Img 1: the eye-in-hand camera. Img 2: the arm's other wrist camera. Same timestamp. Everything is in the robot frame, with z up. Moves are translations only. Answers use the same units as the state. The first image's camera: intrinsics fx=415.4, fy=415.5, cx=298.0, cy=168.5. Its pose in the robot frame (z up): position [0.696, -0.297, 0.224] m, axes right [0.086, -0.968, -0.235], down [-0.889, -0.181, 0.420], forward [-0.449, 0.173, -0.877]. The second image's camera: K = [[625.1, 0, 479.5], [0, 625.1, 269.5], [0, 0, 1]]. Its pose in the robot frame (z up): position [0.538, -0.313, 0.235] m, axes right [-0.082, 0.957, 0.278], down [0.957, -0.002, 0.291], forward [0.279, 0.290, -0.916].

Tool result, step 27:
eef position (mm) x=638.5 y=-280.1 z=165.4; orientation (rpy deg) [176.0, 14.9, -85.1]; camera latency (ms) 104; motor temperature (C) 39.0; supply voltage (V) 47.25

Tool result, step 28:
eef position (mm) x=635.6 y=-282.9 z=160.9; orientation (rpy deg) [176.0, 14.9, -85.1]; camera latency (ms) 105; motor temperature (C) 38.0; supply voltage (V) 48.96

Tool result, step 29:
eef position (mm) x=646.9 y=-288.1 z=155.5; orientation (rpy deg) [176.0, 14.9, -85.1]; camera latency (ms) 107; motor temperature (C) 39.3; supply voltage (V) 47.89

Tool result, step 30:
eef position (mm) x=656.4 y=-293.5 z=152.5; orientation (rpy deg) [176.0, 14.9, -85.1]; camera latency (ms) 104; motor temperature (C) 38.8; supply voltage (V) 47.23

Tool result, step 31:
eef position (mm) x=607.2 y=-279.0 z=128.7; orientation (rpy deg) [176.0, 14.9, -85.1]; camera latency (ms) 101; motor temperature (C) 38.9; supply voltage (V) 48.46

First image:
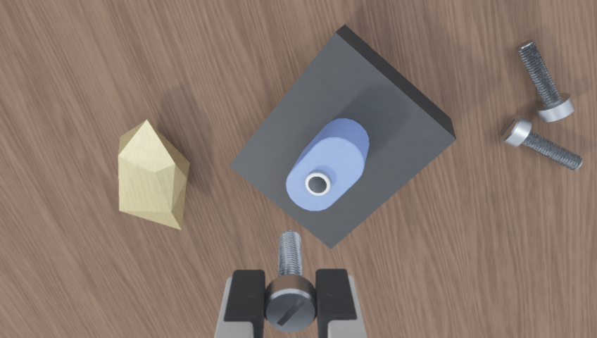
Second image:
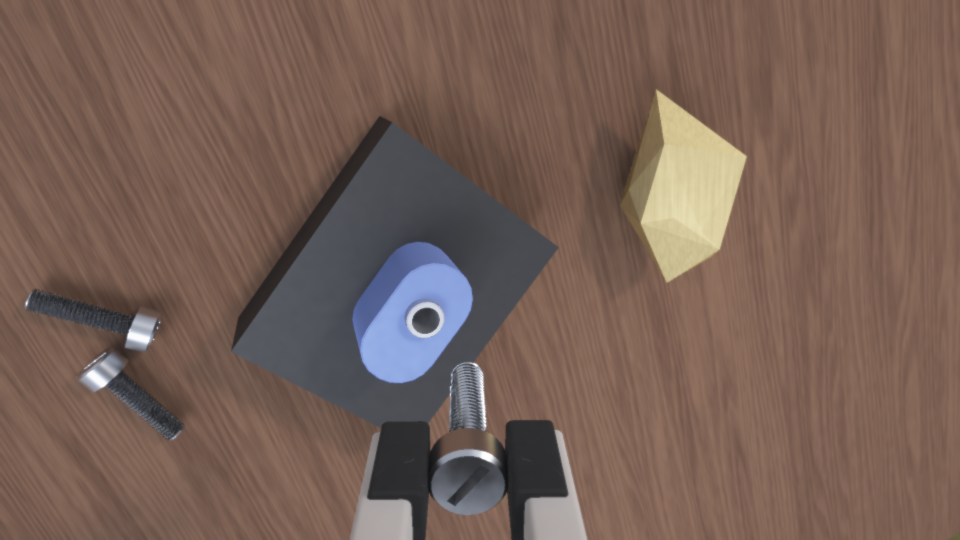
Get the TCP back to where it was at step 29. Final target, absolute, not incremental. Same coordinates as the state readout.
x=646.9 y=-288.1 z=155.5
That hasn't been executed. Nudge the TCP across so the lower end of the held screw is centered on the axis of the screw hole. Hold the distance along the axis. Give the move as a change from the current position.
x=1.9 y=-1.8 z=0.0
